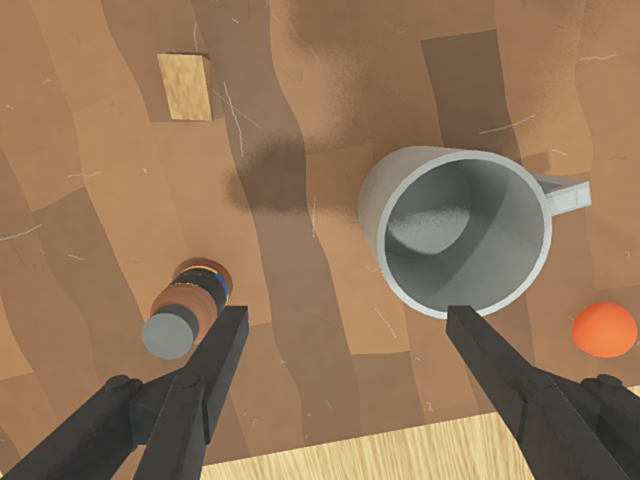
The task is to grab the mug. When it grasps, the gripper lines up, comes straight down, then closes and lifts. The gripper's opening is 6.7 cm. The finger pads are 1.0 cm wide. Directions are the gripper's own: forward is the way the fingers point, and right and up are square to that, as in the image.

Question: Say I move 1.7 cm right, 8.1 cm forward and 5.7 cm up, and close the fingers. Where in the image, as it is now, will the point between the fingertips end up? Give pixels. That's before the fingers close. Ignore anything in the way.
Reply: (373, 143)

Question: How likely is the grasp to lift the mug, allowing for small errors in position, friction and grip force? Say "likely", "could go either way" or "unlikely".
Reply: unlikely
